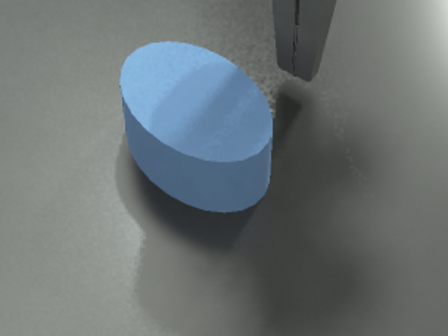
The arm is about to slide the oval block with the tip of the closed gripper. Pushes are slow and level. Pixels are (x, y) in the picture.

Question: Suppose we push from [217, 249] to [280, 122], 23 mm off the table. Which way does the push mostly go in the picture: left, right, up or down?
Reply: up

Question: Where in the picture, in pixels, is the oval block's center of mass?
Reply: [195, 125]

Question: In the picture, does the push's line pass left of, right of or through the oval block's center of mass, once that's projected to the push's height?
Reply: Right of it

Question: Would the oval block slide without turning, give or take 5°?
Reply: No.
